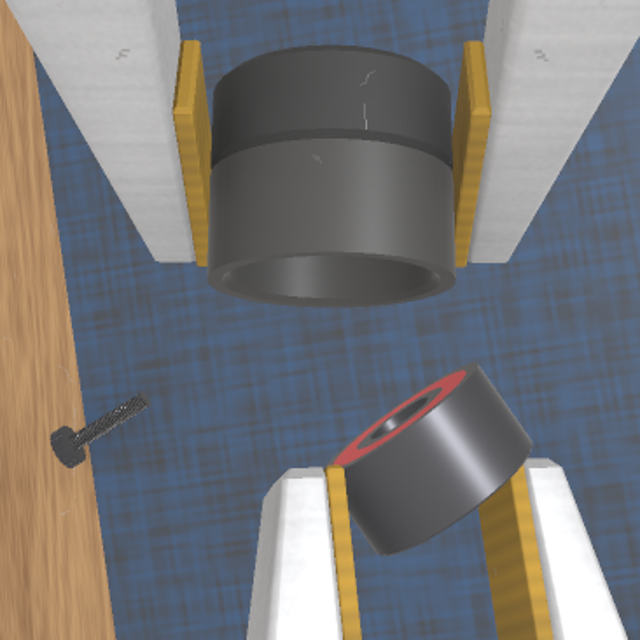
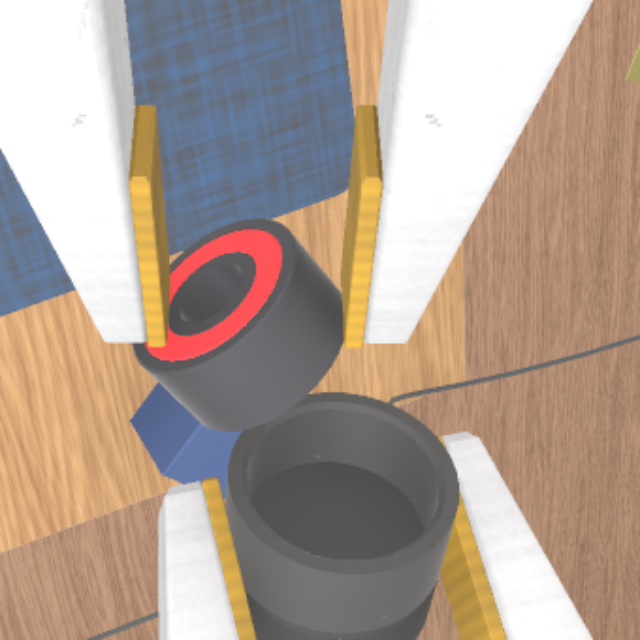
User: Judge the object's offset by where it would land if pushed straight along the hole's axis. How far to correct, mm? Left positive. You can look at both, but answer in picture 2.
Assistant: -11.4 mm

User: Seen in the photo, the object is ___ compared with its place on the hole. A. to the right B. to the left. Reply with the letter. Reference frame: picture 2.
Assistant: B

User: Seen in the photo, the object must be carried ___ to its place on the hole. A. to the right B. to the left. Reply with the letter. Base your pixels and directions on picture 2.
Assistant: A

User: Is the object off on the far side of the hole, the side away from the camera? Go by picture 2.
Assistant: Yes

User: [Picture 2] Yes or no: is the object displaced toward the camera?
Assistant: No

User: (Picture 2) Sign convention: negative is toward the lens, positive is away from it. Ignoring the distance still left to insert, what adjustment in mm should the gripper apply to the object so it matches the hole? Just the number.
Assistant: -5.5

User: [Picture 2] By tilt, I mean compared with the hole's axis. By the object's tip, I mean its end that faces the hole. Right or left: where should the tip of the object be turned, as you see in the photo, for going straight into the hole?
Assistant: left

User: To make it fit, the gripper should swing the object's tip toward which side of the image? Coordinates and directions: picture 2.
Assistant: Left
